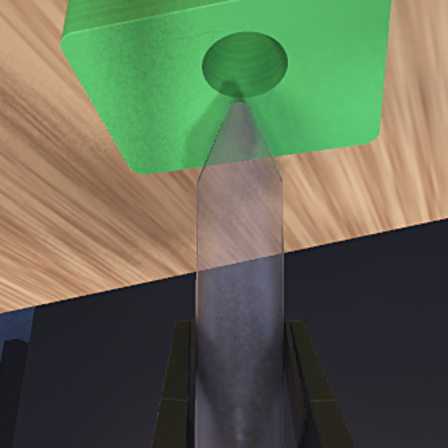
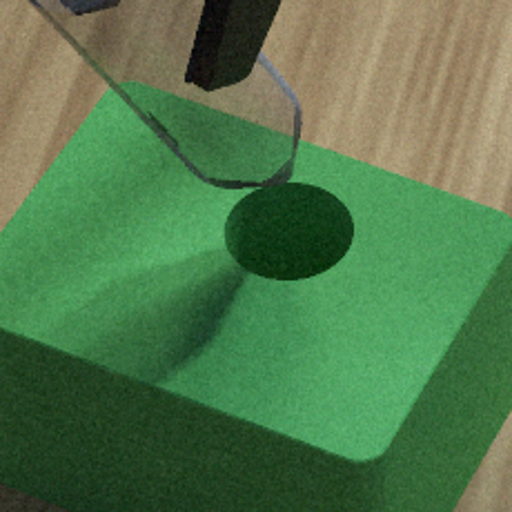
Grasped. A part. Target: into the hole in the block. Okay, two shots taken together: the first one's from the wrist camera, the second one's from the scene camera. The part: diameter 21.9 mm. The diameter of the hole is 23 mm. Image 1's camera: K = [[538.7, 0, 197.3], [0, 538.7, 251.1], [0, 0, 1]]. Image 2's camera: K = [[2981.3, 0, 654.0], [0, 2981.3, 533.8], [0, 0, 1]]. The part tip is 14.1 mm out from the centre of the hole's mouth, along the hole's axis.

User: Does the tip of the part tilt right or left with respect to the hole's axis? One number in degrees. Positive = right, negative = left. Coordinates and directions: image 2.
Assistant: +17

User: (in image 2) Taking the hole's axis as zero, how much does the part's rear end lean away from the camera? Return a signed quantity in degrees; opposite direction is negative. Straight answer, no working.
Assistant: -18

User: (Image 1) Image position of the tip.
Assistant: (239, 105)

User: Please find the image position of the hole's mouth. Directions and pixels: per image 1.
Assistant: (244, 66)

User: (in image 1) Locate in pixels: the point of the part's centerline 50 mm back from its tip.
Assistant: (239, 302)

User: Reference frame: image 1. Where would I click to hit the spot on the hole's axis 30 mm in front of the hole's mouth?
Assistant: (248, 156)

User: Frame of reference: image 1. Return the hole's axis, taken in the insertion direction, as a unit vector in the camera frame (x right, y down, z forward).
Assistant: [0.01, -0.88, 0.47]

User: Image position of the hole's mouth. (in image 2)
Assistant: (289, 230)

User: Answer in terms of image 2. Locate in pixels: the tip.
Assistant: (278, 171)

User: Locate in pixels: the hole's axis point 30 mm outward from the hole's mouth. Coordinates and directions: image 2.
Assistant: (279, 113)

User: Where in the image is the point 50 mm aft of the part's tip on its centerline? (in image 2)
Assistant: (174, 54)

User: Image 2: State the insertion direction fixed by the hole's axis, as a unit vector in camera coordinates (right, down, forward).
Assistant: [-0.04, 0.58, 0.82]

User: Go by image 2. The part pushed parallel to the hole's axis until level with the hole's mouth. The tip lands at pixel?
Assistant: (282, 224)

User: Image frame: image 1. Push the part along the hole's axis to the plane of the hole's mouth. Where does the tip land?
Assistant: (238, 65)

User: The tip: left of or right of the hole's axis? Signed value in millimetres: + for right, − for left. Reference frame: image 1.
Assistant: -1.7

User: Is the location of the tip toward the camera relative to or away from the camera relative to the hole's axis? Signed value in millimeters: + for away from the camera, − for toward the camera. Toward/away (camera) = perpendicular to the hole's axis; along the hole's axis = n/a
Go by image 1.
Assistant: -0.5
